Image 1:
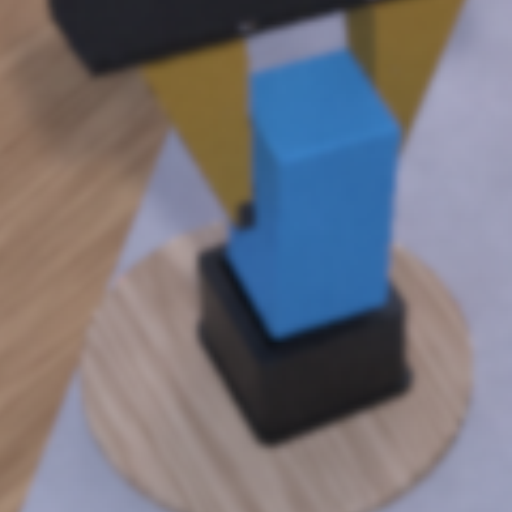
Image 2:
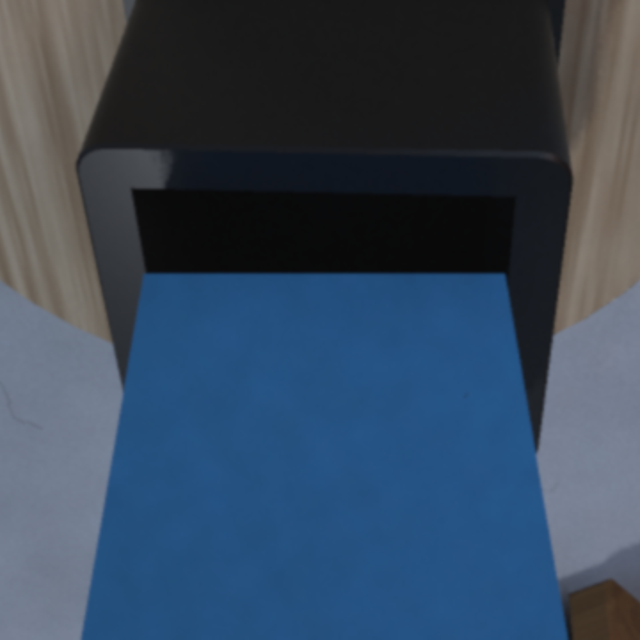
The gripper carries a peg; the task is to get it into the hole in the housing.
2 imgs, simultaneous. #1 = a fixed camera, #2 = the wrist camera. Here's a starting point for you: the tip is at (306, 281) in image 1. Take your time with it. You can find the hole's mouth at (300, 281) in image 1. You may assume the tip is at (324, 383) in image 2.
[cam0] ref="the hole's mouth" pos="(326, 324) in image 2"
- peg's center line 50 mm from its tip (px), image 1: (312, 152)
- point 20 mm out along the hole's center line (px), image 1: (298, 234)
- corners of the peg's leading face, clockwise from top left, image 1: (232, 258), (334, 228), (380, 304), (276, 336)
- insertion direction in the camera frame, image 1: [0.01, 0.64, 0.77]
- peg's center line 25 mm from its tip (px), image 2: (324, 610)
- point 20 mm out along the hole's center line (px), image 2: (311, 490)
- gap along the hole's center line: 4.4 mm
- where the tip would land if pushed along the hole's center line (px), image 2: (327, 351)
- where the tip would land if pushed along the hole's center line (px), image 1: (306, 291)
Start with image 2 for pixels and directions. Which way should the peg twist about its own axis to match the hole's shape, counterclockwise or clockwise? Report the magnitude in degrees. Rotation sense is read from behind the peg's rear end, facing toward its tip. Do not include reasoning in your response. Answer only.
counterclockwise, 2°
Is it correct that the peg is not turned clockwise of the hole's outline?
No
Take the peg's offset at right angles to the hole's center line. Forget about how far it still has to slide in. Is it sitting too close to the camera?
No
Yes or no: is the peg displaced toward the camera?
No
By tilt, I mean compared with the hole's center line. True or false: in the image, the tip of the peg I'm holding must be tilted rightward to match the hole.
True
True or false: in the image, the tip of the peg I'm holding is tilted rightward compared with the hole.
False
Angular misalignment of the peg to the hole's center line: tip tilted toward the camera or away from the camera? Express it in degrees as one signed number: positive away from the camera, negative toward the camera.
1
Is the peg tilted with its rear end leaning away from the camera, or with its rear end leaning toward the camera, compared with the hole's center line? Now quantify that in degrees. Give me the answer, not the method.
toward, 1°
